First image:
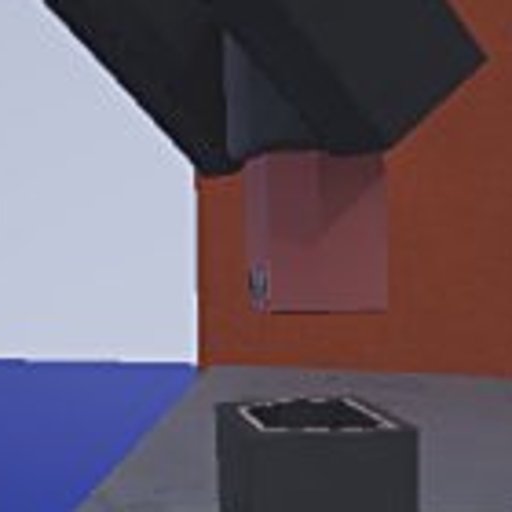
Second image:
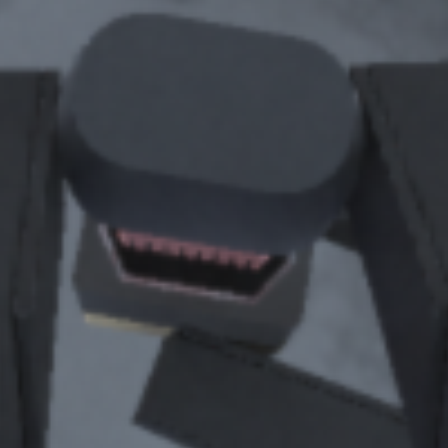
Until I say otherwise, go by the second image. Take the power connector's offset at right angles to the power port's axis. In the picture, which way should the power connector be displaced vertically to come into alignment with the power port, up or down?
Down
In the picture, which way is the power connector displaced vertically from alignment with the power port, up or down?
Up
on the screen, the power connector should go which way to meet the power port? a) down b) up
a
